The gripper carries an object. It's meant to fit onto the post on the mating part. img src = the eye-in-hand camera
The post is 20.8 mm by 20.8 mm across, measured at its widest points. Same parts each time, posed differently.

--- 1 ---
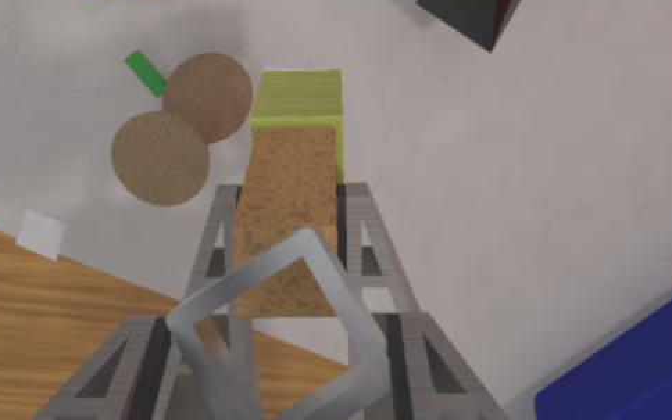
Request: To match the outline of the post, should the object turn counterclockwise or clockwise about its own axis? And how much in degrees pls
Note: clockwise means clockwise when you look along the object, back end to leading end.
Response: Clockwise, 31 degrees

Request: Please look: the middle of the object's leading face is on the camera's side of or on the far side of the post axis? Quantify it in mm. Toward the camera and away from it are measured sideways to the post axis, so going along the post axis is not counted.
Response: Far side, 3 mm

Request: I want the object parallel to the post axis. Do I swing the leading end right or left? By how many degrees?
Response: Left, 5 degrees

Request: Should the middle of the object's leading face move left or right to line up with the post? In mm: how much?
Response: Left, 2 mm
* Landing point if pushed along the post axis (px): x=291, y=291

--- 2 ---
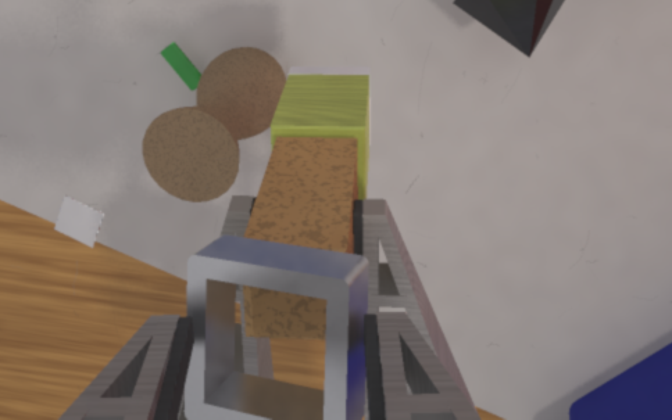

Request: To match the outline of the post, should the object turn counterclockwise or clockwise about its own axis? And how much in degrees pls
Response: 0 degrees

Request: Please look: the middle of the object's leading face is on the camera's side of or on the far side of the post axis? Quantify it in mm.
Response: 0 mm

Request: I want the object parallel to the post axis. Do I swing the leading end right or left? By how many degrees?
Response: Left, 17 degrees

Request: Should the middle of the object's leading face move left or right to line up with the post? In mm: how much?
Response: 0 mm
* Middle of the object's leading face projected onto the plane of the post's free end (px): x=294, y=300
